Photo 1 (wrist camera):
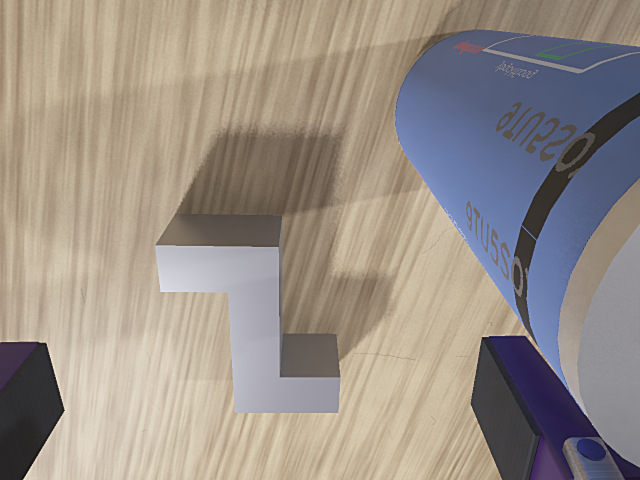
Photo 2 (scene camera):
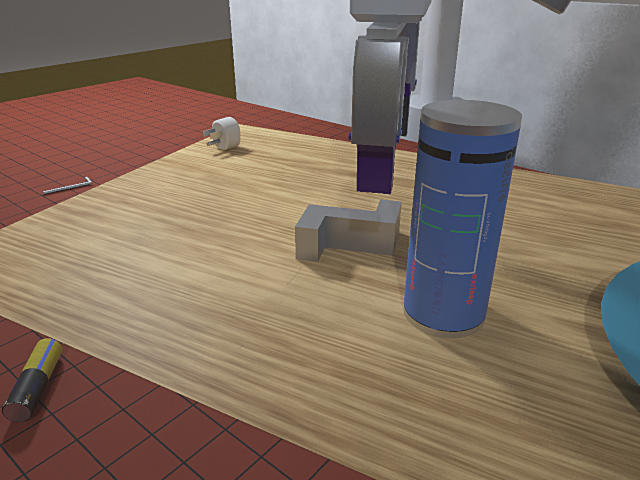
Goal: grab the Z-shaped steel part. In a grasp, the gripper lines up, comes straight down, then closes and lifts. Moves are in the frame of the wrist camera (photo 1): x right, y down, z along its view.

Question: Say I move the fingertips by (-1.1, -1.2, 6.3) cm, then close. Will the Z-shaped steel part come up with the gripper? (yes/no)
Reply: yes
